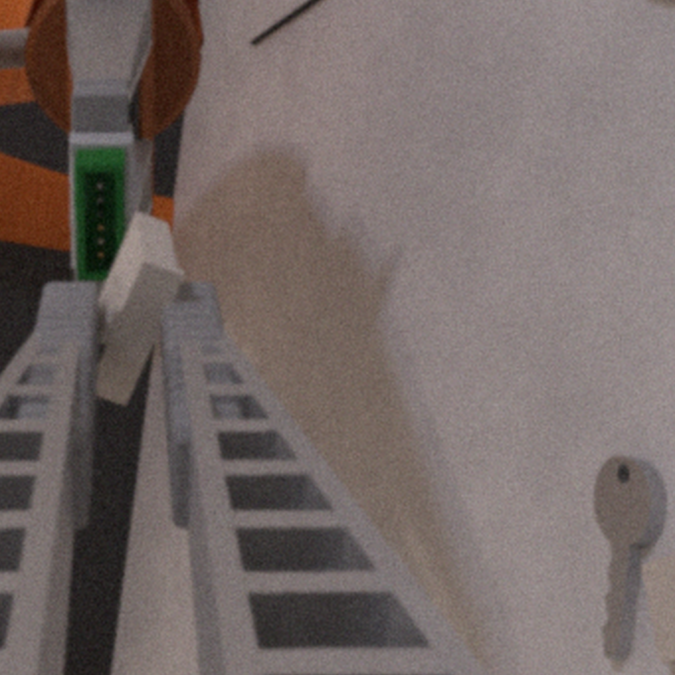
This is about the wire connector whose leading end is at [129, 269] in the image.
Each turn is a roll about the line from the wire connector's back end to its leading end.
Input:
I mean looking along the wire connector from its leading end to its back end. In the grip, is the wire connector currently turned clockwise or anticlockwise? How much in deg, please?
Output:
22 deg anticlockwise
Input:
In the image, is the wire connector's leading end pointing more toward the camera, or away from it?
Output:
Away
